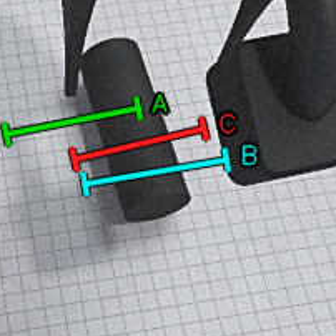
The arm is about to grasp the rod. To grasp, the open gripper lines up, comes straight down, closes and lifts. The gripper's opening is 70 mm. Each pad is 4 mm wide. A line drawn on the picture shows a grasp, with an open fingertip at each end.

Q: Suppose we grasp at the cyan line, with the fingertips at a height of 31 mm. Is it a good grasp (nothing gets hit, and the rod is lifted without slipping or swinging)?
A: No.
